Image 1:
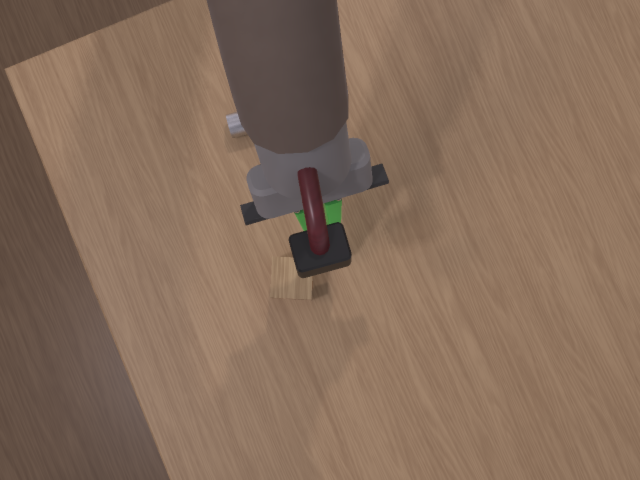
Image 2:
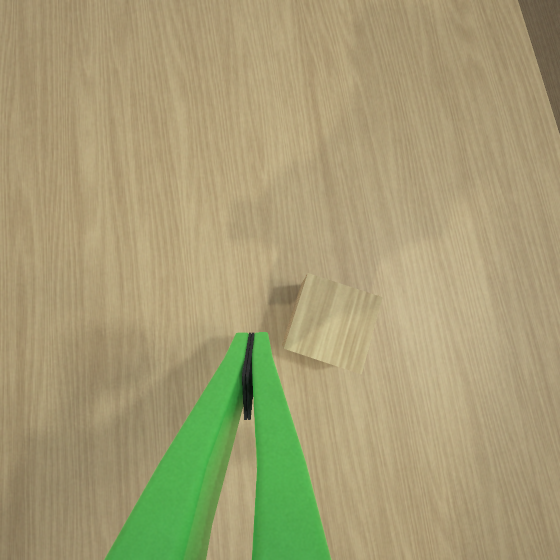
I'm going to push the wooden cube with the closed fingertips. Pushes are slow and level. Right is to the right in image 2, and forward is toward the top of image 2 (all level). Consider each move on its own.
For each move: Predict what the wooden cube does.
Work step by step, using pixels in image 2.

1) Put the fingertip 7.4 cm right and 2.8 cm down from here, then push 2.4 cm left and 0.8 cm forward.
Center of mass: [327, 323]
Path: [393, 345] to [348, 331]
The line of the push goes through the center of mass.
That leaves almost no lever to turn it.
Answer: It slides along with almost no turn.

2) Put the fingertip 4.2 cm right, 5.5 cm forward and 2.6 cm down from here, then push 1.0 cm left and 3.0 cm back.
Center of mass: [327, 323]
Path: [332, 245] to [316, 298]
Looking along the push, its line passes 0.9 cm right of the center of mass.
Pushing on the right turns it counterclockwise.
Answer: It slides, and turns counterclockwise by about 20° (seen from above).

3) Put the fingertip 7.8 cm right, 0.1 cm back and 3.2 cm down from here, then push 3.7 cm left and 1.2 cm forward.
Center of mass: [327, 323]
Path: [398, 348] to [330, 325]
The line of the push goes through the center of mass.
That leaves almost no lever to turn it.
Answer: It slides along with almost no turn.

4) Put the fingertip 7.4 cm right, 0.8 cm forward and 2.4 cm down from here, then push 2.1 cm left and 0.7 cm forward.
Center of mass: [327, 323]
Path: [395, 331] to [356, 318]
Looking along the push, its line passes 0.7 cm right of the center of mass.
Pushing on the right turns it counterclockwise.
Answer: It slides, and turns counterclockwise by about 10° (seen from above).

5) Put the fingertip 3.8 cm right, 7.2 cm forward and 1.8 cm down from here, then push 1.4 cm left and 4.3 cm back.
Center of mass: [327, 323]
Path: [326, 212] to [300, 291]
Looking along the push, its line passes 1.8 cm right of the center of mass.
Pushing on the right turns it counterclockwise.
Answer: It slides, and turns counterclockwise by about 35° (seen from above).
